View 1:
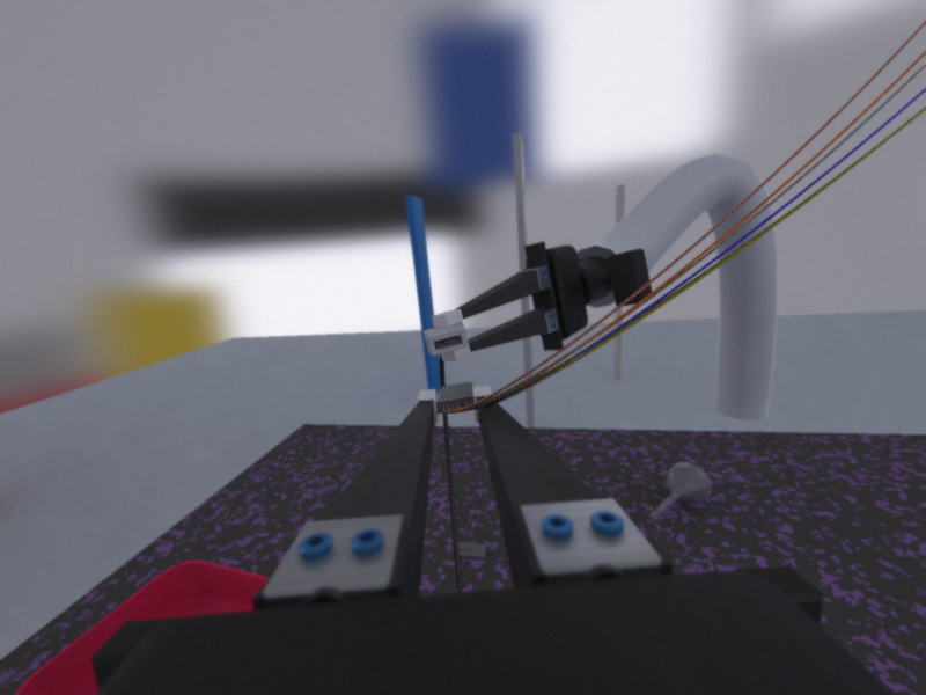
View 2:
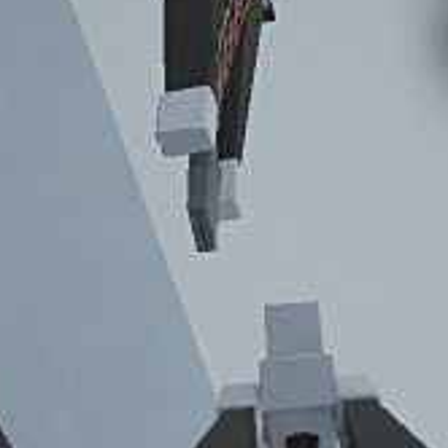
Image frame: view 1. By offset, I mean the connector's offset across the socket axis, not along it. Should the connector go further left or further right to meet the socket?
left

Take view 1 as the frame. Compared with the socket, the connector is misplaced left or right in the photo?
Right

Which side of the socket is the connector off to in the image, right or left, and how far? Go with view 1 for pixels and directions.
Right, 2 mm

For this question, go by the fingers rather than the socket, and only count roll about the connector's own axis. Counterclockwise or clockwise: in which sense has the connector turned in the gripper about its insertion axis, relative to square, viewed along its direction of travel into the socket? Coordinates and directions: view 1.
Counterclockwise

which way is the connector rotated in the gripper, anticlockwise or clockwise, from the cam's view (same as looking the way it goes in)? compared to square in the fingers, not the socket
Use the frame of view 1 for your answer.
anticlockwise

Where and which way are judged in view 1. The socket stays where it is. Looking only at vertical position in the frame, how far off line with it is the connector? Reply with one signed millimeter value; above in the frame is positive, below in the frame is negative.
-19 mm

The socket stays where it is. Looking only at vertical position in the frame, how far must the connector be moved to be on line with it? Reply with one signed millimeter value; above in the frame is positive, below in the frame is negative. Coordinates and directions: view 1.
+19 mm

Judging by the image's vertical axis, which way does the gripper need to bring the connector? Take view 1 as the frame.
Up

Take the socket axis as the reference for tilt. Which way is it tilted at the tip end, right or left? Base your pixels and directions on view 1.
right

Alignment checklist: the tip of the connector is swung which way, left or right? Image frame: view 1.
right
